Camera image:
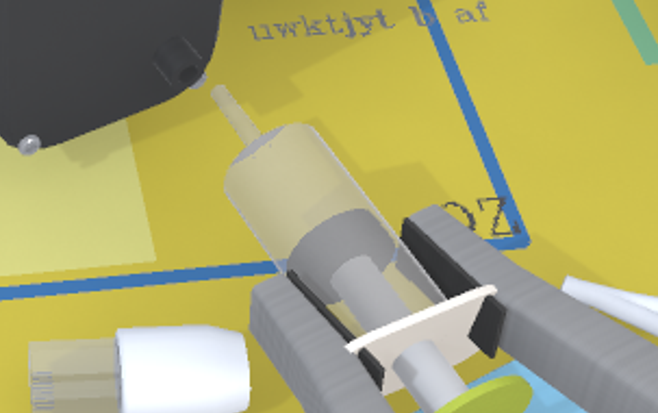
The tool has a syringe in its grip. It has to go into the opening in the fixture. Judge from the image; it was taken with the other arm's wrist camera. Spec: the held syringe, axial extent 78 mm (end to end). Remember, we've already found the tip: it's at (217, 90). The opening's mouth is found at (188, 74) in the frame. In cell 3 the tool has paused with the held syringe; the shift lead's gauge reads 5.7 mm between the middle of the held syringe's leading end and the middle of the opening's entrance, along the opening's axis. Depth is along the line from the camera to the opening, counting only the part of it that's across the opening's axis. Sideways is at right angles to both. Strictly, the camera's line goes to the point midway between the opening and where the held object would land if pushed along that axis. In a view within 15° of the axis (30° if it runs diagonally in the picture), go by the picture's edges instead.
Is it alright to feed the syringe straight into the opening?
Not yet. Tilt the syringe's back end 2.6° right, pivoting on its tip. Move the syringe 2.2 mm left and 1.5 mm to the near side. Then push it straight in.
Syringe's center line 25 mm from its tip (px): (288, 186)
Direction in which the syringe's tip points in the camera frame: [-0.42, -0.73, 0.53]
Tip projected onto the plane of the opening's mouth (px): (200, 70)
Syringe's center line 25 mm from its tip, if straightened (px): (294, 183)
